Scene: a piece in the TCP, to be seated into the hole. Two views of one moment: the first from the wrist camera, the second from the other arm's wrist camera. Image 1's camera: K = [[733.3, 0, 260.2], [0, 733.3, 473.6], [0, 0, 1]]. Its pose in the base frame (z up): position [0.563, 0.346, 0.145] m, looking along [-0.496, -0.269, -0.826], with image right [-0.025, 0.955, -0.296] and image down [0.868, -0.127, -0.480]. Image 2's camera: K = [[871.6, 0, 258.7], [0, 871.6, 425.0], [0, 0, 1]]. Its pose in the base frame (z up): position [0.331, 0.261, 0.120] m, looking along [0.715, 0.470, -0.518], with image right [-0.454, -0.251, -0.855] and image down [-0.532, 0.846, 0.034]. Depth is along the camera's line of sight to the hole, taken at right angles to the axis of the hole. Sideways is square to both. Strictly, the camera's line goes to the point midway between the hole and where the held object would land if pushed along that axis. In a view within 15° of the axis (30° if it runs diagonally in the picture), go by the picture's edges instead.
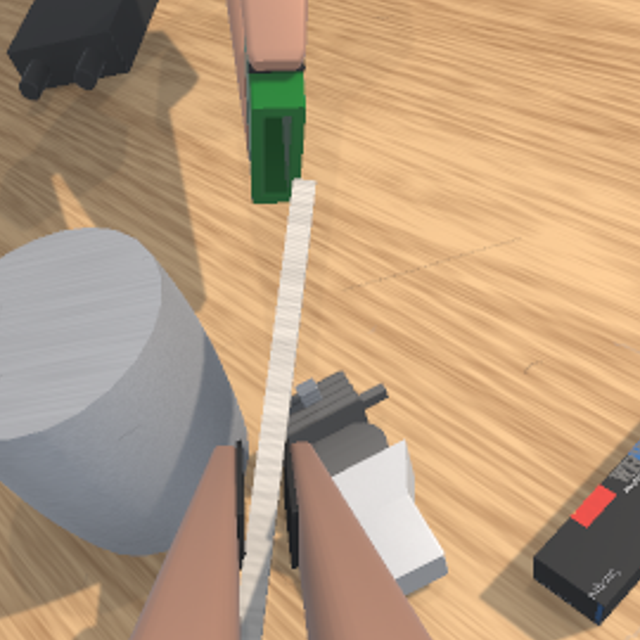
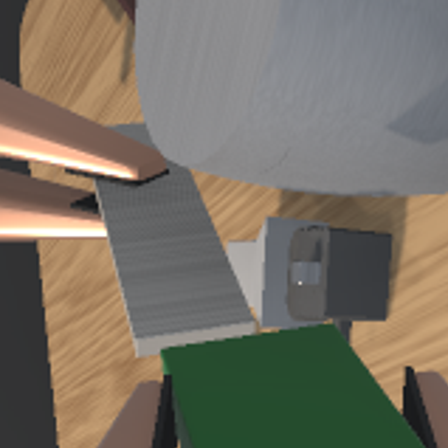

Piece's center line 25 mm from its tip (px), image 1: (286, 333)
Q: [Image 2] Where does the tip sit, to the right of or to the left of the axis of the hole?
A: Left
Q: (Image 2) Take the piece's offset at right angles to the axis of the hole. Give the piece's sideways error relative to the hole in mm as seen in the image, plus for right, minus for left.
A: -6.4 mm
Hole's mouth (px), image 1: (276, 159)
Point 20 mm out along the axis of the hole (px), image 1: (282, 244)
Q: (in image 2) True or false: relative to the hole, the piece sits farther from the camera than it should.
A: True
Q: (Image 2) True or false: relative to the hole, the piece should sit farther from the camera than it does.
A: False
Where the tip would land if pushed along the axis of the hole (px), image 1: (296, 139)
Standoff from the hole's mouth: 17.9 mm
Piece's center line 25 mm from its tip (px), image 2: (170, 264)
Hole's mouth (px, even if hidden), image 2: (251, 364)
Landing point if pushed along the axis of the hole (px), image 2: (217, 390)
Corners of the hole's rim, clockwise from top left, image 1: (265, 119), (291, 118), (287, 194), (264, 195)
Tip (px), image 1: (301, 216)
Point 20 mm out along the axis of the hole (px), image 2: (223, 310)
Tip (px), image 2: (196, 339)
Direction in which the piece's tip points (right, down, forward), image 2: [0.25, 0.66, -0.71]
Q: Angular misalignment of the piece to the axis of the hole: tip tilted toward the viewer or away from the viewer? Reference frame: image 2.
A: Away
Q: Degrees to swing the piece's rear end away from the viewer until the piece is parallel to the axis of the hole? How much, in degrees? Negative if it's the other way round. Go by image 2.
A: 9
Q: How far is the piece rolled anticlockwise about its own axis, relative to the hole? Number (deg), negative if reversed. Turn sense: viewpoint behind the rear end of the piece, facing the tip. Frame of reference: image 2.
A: 0
